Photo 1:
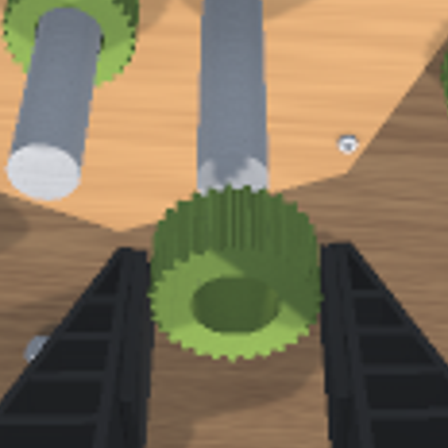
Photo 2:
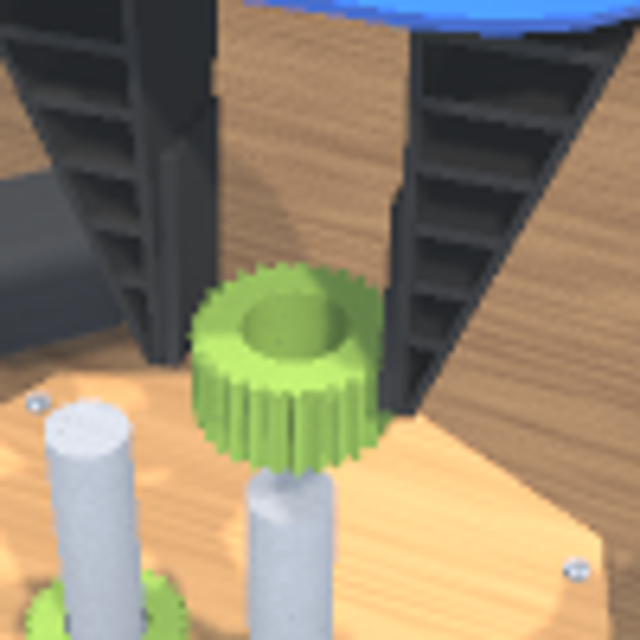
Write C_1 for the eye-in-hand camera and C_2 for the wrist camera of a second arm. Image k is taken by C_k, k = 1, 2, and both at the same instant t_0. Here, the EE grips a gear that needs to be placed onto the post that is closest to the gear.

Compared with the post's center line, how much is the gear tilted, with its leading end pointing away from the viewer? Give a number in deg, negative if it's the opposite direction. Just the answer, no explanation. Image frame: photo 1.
0
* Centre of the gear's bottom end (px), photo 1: [234, 245]
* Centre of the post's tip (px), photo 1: [232, 181]
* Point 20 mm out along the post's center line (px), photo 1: [232, 264]
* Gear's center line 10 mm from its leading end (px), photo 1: [235, 290]
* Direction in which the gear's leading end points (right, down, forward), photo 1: [0.01, -0.72, 0.70]
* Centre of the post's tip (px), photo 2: [291, 492]
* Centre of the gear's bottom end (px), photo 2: [294, 406]
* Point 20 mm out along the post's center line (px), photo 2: [292, 380]
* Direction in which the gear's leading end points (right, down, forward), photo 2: [0.06, 0.62, 0.78]
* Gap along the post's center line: 16 mm
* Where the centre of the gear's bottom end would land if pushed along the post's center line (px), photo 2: [293, 493]
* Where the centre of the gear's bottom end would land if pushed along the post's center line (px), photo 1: [234, 181]
